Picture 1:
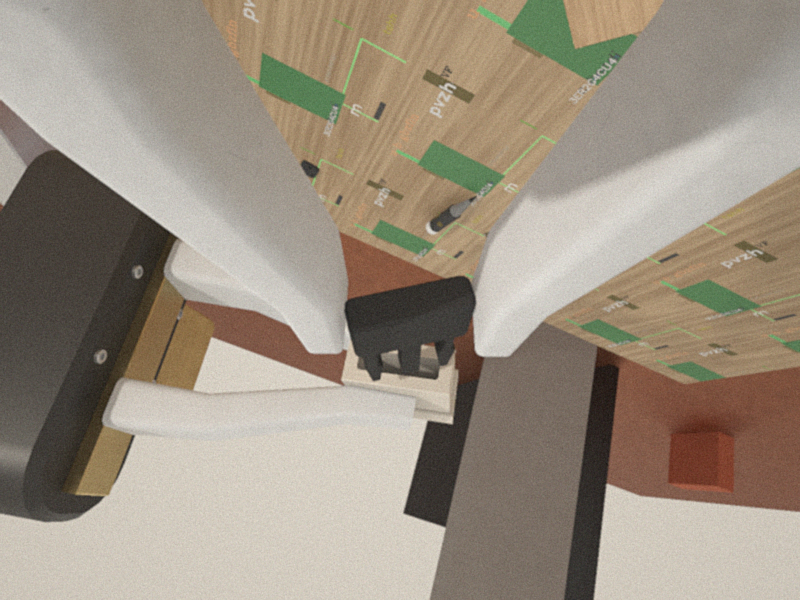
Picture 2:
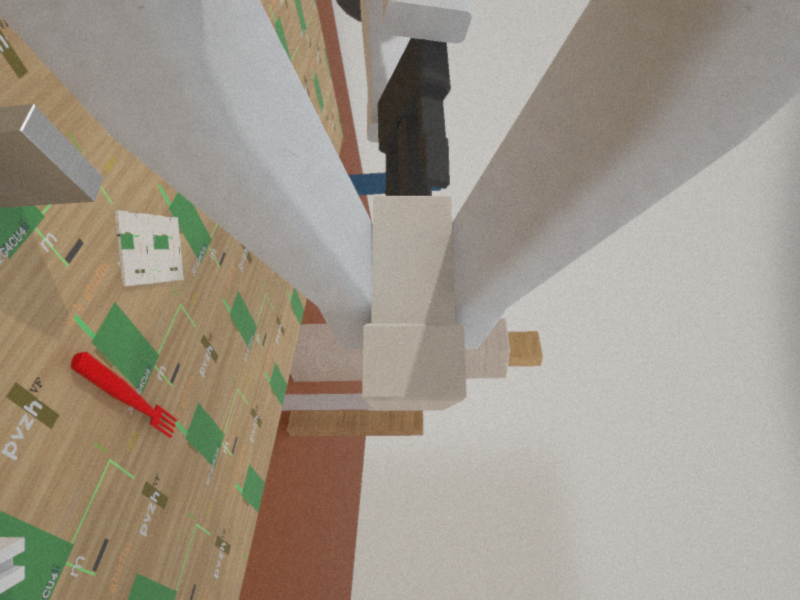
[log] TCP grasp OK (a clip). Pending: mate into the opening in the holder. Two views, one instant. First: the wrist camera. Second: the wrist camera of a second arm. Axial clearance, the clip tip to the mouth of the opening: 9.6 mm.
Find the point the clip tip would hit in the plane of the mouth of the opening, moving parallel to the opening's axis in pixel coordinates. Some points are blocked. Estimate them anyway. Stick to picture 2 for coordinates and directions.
(416, 239)
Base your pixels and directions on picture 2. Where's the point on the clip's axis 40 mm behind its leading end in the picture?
(410, 93)
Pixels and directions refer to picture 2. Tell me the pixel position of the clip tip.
(416, 206)
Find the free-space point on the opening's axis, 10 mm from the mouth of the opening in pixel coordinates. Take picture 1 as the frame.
(395, 355)
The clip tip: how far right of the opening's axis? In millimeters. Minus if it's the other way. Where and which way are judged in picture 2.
1.9
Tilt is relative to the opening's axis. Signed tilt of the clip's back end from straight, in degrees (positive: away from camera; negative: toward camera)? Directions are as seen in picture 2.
+4.6°
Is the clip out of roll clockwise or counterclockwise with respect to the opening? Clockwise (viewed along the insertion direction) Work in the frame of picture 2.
Counterclockwise
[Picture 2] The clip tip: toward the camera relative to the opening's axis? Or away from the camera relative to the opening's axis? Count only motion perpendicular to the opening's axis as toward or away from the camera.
Away
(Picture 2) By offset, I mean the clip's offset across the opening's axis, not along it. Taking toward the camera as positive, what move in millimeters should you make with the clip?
4.8 mm
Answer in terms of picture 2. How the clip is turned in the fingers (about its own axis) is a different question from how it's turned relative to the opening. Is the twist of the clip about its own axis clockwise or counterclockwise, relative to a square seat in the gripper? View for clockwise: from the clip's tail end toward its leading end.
Counterclockwise
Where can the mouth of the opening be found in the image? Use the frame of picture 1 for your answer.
(398, 364)
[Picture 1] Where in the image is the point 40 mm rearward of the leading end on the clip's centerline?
(409, 315)
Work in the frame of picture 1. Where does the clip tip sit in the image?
(408, 363)
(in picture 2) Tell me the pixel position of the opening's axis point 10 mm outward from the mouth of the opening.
(409, 197)
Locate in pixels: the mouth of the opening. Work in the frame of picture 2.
(409, 231)
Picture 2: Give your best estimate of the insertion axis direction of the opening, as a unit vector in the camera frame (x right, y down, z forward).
[0.00, 0.96, -0.26]
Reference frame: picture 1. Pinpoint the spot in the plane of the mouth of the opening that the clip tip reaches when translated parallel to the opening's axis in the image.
(410, 371)
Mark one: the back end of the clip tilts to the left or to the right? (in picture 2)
left
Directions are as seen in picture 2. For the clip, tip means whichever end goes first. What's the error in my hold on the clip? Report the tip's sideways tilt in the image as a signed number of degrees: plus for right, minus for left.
1.9°
